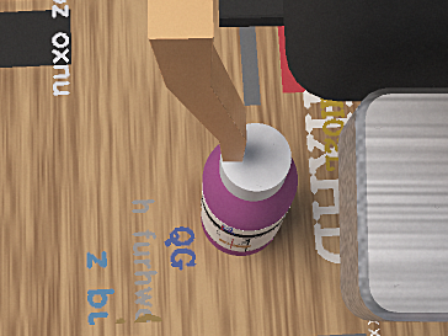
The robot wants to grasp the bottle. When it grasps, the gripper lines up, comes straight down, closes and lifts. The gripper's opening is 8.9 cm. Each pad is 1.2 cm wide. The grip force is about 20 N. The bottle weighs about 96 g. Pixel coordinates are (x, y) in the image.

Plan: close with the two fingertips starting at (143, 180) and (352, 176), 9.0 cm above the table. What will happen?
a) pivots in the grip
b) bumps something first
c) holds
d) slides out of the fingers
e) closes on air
c
